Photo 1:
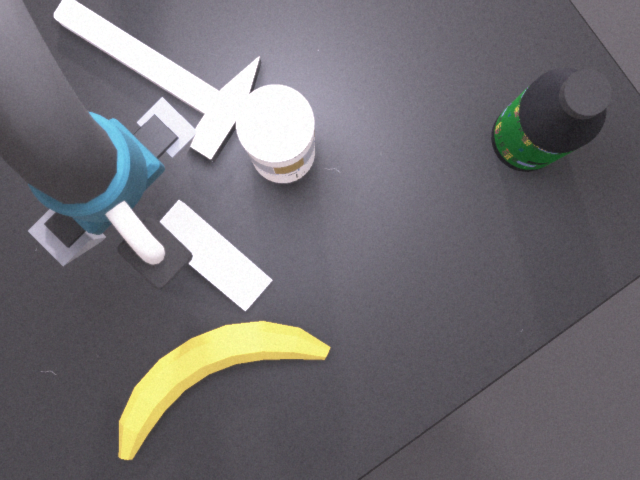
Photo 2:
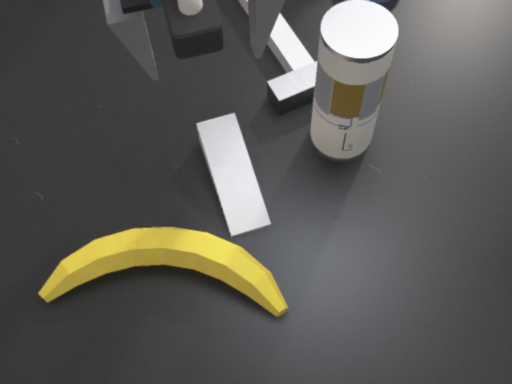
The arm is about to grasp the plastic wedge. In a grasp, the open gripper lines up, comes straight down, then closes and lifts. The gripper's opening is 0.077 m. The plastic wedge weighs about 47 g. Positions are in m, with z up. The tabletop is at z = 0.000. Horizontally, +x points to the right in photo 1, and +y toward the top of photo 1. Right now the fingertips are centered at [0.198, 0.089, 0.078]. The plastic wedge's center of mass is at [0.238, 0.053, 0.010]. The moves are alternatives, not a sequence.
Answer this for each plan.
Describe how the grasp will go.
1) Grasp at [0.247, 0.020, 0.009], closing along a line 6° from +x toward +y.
It slips out of the fingers as they lift.
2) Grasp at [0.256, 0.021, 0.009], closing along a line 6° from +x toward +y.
It slips out of the fingers as they lift.
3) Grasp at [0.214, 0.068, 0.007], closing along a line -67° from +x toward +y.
A finger hits the plastic wedge on the way in.
